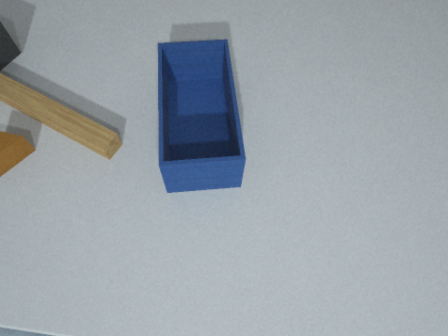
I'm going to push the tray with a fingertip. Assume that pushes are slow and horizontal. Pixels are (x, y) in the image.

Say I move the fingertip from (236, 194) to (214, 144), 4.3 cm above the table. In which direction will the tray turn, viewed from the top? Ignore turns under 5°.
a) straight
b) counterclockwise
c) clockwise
a
